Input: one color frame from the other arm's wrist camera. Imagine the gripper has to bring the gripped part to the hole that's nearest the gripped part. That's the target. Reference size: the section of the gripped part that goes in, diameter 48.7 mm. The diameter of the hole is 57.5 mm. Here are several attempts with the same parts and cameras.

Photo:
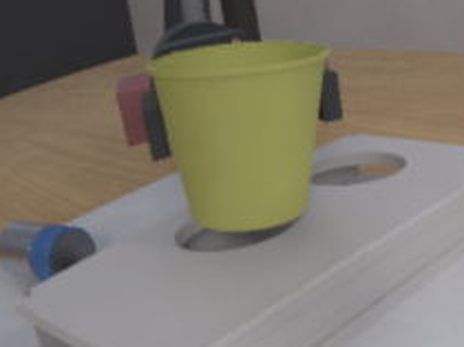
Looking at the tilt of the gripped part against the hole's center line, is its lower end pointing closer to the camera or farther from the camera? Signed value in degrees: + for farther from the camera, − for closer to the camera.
2
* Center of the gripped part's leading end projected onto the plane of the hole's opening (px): [254, 232]

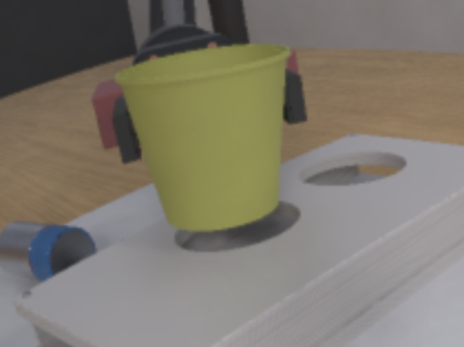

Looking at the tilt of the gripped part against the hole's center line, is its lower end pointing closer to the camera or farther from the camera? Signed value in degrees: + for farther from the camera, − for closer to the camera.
2
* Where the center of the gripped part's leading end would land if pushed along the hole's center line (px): [227, 231]

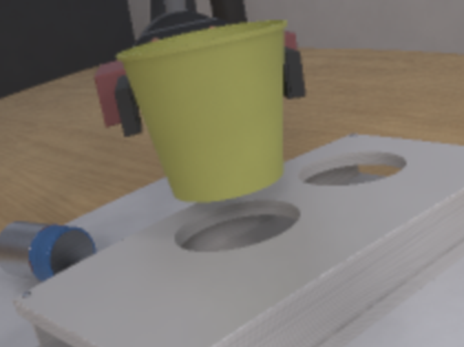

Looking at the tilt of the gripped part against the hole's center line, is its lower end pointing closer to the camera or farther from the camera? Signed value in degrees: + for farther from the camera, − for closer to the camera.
0
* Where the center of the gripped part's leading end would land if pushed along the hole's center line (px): [236, 223]

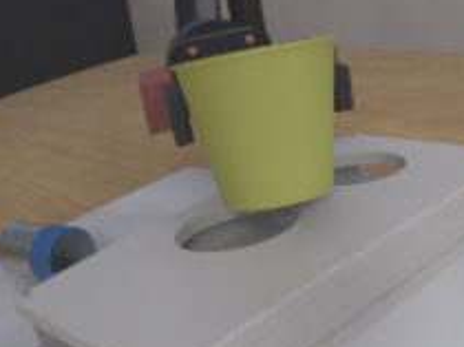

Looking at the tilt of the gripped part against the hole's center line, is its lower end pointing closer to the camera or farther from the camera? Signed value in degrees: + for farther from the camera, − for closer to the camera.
-6
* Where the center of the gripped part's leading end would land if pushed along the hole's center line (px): [282, 215]

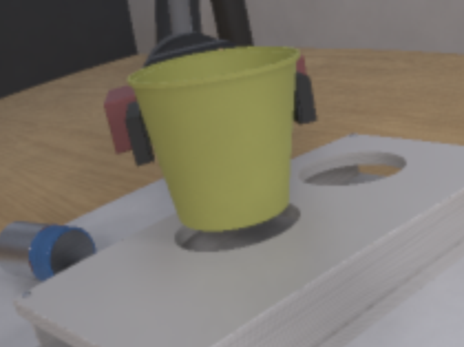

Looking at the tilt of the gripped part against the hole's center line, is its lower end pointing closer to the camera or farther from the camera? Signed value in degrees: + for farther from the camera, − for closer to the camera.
2
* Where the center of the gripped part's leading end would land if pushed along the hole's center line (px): [237, 225]

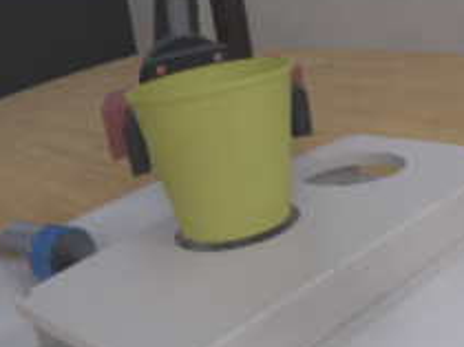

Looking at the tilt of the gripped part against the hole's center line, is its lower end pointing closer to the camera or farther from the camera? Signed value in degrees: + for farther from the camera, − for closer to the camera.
0
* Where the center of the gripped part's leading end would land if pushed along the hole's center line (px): [237, 226]
